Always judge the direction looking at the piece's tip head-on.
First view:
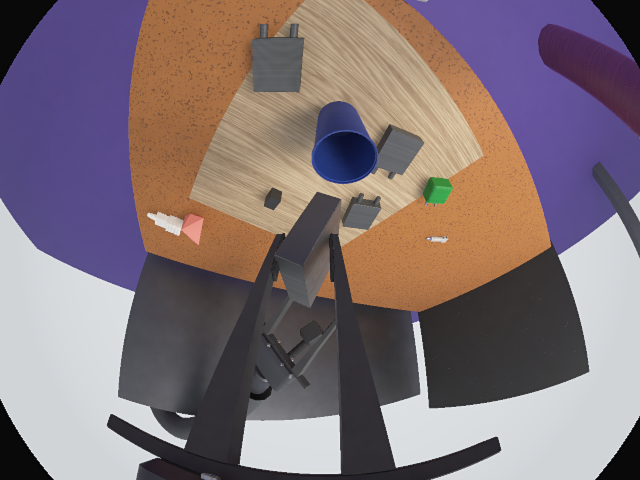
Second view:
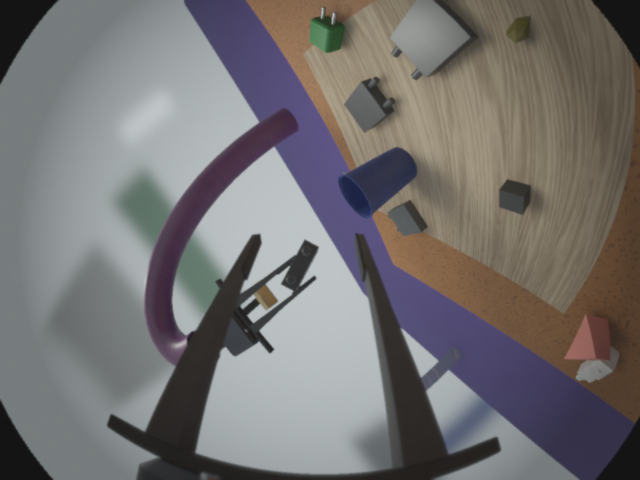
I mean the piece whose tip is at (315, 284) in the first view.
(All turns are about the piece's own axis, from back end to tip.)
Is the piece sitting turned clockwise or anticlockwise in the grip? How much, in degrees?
Anticlockwise, 24°
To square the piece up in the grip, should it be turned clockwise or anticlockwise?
Clockwise
